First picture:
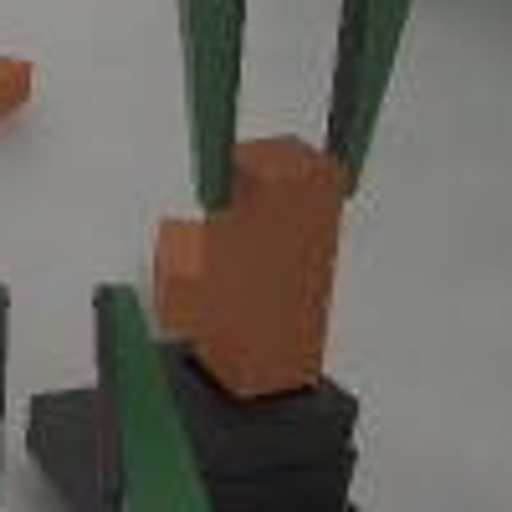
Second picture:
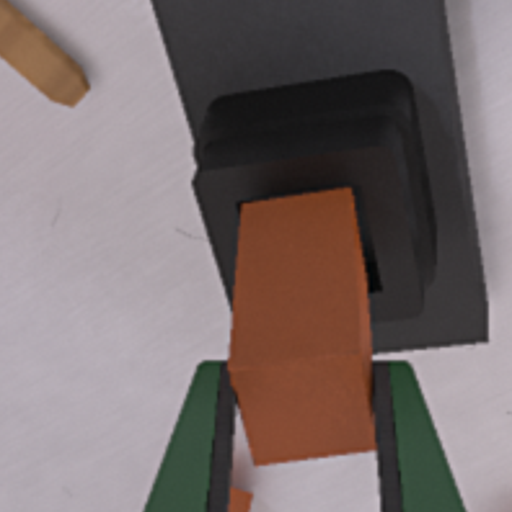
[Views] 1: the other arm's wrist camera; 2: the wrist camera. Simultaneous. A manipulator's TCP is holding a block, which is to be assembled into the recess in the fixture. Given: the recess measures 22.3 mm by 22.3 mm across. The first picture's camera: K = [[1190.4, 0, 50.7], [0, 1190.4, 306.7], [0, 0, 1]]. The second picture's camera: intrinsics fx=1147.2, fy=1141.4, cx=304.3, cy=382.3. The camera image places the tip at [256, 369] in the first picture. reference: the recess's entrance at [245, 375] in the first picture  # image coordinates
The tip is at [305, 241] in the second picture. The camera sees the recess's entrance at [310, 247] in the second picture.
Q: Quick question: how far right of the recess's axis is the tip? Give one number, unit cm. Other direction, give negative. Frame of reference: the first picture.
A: +0.20

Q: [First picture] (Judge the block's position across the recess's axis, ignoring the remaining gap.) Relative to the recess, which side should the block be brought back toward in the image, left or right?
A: Left

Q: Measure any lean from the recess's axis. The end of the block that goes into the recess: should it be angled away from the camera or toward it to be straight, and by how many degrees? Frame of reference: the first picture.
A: Toward the camera, 3.9°

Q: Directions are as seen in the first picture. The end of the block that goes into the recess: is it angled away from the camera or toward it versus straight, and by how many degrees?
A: Away from the camera, 3.9°

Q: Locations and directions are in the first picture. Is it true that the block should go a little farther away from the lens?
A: Yes

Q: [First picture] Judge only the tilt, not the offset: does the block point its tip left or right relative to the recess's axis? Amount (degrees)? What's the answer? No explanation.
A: 5.1° right

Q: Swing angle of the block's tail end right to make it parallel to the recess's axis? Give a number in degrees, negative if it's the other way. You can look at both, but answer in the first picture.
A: +5.1

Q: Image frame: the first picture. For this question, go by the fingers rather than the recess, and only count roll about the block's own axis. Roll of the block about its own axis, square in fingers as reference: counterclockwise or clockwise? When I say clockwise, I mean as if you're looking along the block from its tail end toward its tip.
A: Counterclockwise
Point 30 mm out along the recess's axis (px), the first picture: [272, 243]
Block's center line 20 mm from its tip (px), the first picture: [264, 282]
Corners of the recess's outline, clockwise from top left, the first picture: [173, 356], [260, 345], [319, 394], [229, 408]
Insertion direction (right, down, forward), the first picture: [-0.11, 0.90, 0.43]
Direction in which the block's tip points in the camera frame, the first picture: [0.00, 0.88, 0.47]
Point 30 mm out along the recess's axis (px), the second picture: [290, 349]
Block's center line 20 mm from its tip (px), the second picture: [305, 305]
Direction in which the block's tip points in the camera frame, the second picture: [0.00, -0.62, 0.79]
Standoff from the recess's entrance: 0.32 cm
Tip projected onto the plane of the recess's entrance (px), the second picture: [307, 231]
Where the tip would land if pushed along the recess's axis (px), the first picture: [253, 382]

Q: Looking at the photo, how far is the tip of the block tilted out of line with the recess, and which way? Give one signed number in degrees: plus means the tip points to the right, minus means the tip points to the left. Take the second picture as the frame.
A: -6.1°

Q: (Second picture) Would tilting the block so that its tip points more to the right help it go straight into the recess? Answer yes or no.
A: yes
